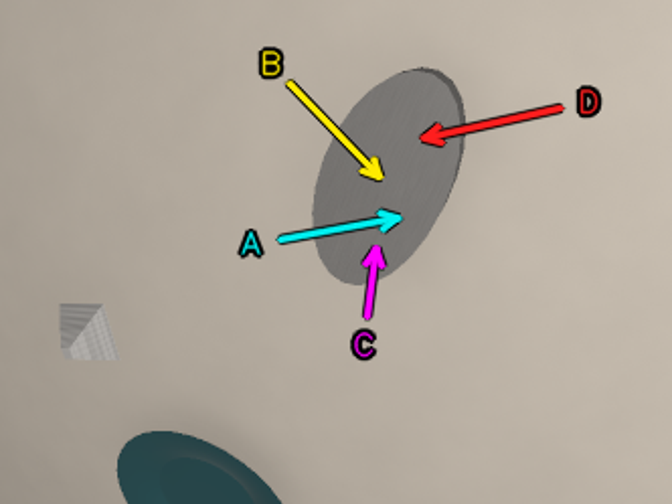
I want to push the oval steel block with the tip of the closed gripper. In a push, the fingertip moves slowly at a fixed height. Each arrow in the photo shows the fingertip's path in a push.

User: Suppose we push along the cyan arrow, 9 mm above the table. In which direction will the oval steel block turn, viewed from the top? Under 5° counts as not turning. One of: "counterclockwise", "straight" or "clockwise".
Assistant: counterclockwise

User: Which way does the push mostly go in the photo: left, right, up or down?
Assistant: right
